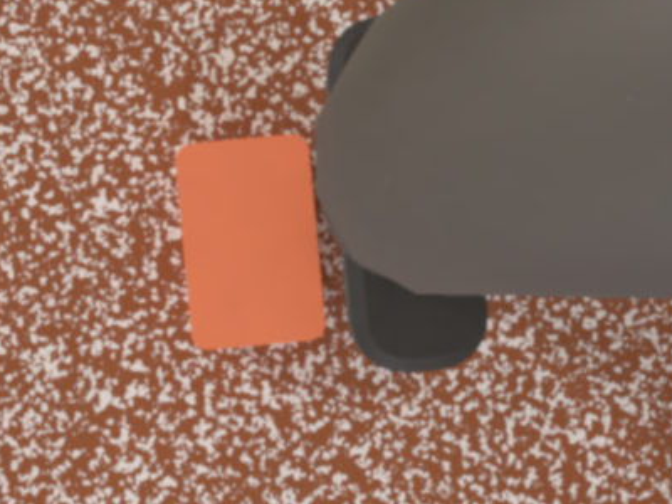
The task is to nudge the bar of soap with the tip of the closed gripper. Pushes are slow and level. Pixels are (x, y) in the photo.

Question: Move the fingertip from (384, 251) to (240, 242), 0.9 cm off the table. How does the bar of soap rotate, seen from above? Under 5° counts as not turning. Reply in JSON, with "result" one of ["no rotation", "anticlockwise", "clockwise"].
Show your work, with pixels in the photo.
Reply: In the photo, it goes mostly left.
The center of mass is at (251, 243).
The push's line passes through the center of mass.
Pushing left, through the center of mass, slides it with almost no turn.
Answer: {"result": "no rotation"}
